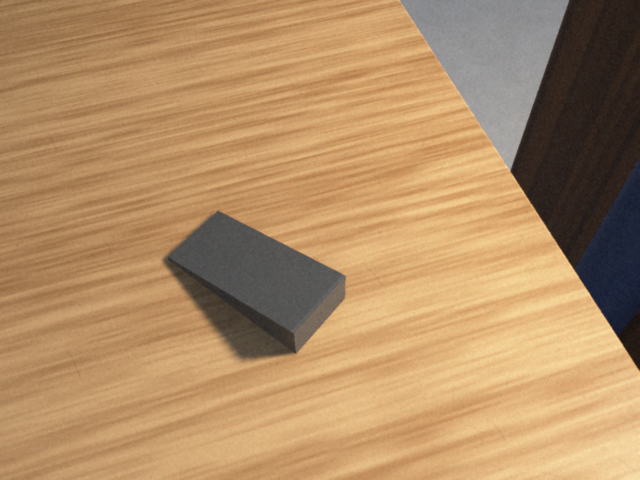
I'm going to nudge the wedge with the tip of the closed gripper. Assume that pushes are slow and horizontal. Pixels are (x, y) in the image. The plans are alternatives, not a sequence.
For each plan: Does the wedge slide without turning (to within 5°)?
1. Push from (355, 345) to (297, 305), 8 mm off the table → Yes
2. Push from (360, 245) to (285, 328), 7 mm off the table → No
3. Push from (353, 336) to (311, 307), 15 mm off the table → Yes
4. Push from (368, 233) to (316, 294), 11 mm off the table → No
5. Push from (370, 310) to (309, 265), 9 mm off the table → No
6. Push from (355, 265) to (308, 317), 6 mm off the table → No
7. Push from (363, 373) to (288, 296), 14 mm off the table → Yes
